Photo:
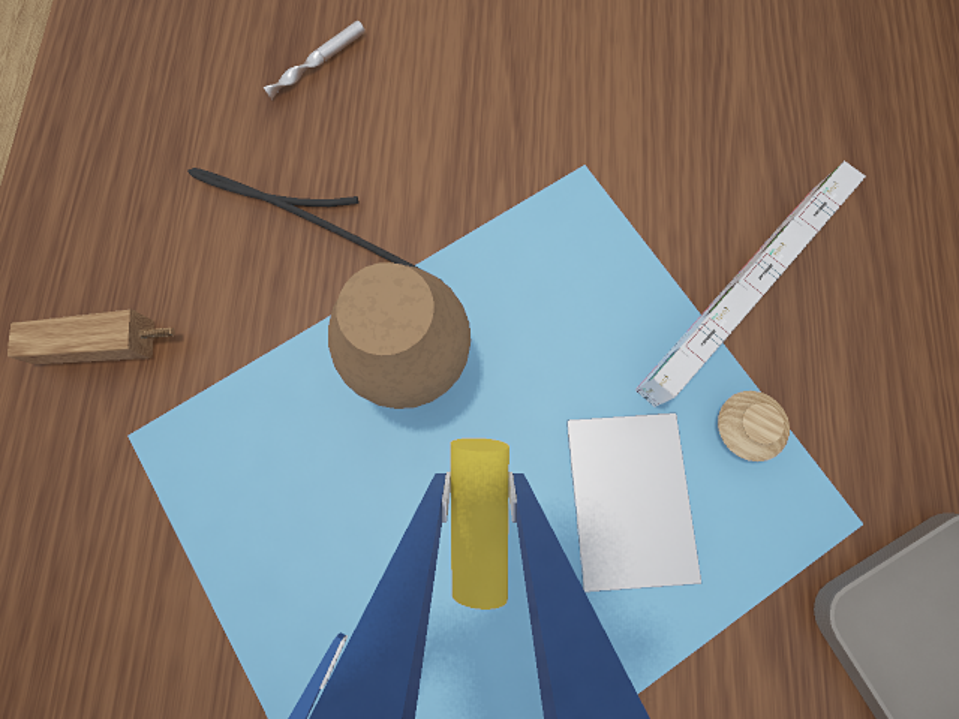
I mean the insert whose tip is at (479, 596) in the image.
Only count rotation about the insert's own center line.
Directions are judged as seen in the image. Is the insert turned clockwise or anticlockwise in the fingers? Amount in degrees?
16° clockwise
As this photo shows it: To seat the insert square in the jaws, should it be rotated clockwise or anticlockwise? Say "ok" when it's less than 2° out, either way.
Anticlockwise
